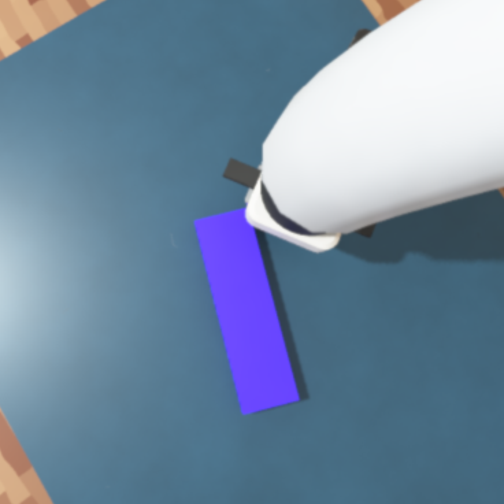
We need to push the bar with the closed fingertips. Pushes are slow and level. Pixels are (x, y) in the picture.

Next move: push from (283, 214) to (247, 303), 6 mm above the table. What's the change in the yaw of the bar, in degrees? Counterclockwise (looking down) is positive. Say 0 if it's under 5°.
28
